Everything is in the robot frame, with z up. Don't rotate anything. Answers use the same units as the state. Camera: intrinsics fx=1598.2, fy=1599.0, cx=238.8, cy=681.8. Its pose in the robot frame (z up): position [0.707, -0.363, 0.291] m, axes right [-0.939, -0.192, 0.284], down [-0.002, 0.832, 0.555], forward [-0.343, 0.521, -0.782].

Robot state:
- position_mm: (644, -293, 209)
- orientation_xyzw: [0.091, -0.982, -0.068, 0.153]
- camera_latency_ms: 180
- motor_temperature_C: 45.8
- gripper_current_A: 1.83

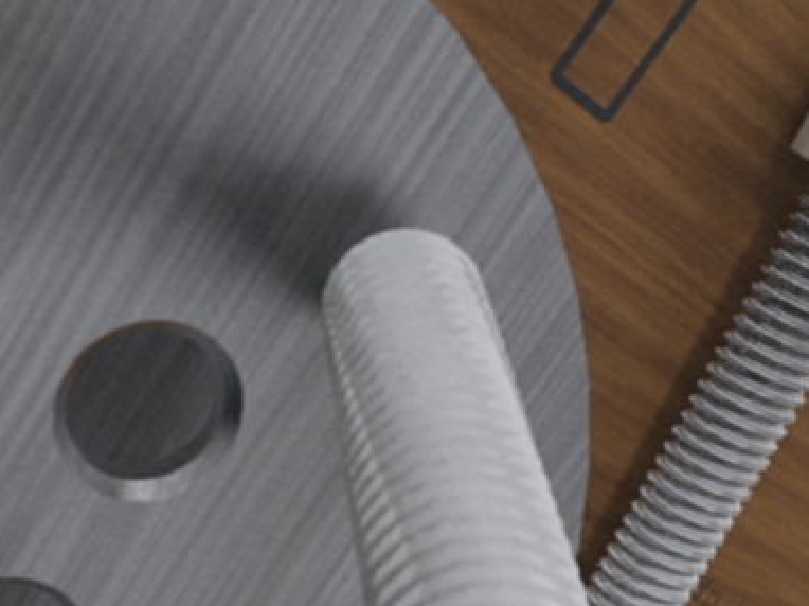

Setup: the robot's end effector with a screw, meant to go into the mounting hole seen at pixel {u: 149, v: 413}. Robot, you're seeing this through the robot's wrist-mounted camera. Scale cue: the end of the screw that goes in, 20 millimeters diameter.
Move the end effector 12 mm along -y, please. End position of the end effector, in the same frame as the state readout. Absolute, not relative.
(644, -305, 209)
